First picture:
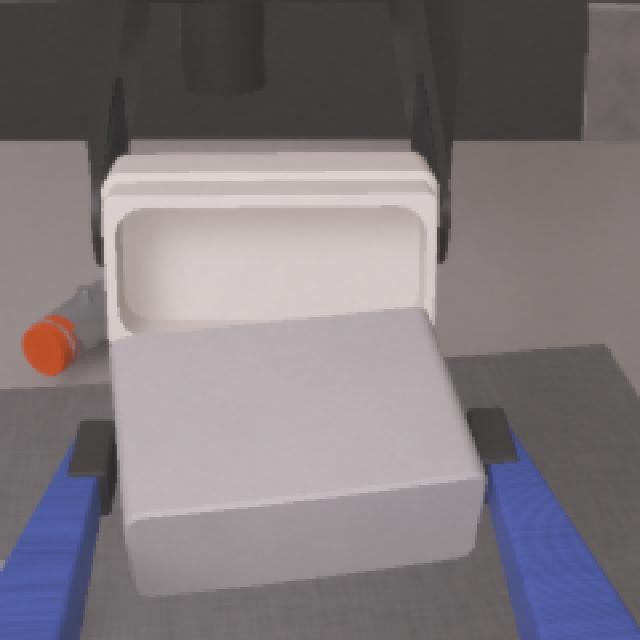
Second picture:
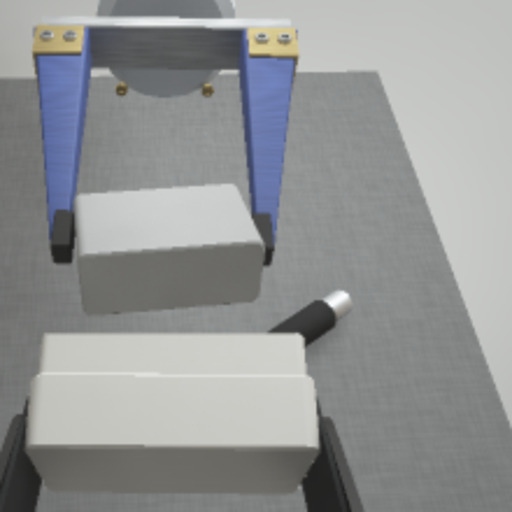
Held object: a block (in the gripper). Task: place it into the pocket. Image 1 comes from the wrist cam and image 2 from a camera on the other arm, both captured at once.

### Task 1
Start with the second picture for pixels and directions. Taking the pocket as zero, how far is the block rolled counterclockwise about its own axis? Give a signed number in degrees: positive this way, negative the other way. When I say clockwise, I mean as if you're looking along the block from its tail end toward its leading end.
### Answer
1
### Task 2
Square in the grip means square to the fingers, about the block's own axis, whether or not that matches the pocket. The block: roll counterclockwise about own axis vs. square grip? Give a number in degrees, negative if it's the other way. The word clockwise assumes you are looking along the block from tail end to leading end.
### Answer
-2
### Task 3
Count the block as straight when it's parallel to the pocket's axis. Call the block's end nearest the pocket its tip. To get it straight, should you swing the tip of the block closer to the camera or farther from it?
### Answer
farther
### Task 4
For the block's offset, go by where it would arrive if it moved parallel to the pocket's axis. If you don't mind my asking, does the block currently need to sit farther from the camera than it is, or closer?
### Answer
closer
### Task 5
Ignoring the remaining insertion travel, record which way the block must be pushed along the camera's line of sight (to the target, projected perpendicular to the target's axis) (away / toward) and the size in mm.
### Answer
Toward, 6 mm
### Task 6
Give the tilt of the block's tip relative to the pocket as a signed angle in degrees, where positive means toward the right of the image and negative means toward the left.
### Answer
+8°
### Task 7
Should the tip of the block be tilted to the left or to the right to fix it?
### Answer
The tip should be tilted to the left.
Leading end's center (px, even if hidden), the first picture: (271, 364)
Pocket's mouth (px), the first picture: (270, 273)
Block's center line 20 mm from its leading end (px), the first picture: (291, 457)
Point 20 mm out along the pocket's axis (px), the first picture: (271, 311)
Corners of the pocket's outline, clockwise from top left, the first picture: (113, 208), (427, 205), (423, 336), (119, 339)
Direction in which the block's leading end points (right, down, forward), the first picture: [-0.14, -0.60, 0.79]
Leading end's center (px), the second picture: (172, 280)
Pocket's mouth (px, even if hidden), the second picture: (171, 363)
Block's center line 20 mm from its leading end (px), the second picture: (162, 243)
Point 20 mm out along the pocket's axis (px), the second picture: (172, 295)
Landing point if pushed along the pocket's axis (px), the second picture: (171, 374)
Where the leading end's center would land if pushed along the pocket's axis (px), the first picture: (270, 304)
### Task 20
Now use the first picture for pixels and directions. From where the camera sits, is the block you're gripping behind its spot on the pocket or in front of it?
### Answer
Behind
